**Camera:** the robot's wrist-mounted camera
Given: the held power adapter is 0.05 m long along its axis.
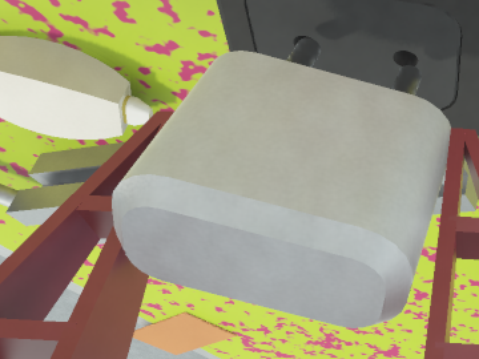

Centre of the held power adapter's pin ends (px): [360, 59]
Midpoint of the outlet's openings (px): [355, 51]
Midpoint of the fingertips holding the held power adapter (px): [318, 126]
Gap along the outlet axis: 0.0038 m
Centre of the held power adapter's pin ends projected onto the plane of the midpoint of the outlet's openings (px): [365, 44]
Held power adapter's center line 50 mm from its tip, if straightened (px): [281, 318]
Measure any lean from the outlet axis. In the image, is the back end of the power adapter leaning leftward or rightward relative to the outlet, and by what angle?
Leftward, 6°
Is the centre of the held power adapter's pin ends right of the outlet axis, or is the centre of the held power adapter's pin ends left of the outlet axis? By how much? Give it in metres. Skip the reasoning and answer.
Right, 0.0013 m
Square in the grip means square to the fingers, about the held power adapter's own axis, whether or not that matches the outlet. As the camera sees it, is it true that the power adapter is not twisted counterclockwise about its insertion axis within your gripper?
Yes
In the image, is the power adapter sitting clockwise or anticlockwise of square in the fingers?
clockwise
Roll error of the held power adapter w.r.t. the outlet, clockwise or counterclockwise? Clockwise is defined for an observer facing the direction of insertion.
Clockwise
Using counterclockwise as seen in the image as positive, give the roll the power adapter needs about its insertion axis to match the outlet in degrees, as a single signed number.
6
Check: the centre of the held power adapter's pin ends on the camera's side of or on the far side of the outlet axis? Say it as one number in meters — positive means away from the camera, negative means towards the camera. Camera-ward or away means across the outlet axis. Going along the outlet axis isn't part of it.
-0.0028
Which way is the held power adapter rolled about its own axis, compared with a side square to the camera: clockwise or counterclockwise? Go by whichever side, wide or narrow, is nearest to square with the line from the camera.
Counterclockwise
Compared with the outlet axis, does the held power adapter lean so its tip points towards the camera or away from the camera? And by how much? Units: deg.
Away, 13 degrees
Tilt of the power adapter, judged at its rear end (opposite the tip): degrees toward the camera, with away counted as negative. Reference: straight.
13°
